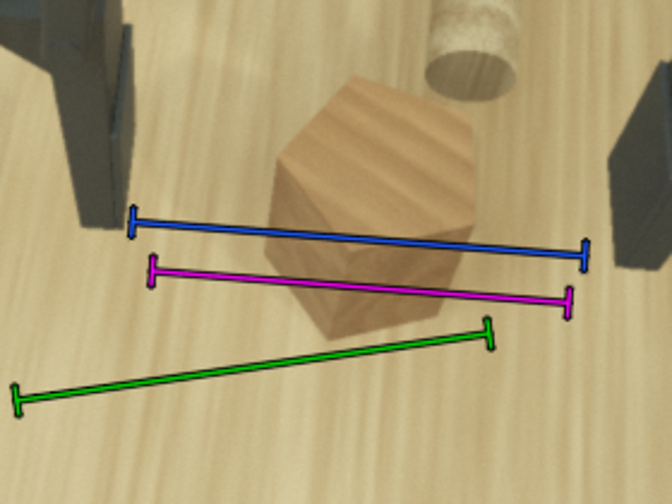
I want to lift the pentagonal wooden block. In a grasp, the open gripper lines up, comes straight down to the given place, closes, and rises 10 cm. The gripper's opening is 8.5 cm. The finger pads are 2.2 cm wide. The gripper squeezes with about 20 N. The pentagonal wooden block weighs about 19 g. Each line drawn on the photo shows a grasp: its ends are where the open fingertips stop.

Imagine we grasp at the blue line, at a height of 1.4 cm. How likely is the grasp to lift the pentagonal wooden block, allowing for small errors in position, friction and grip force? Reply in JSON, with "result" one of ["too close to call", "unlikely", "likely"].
{"result": "likely"}
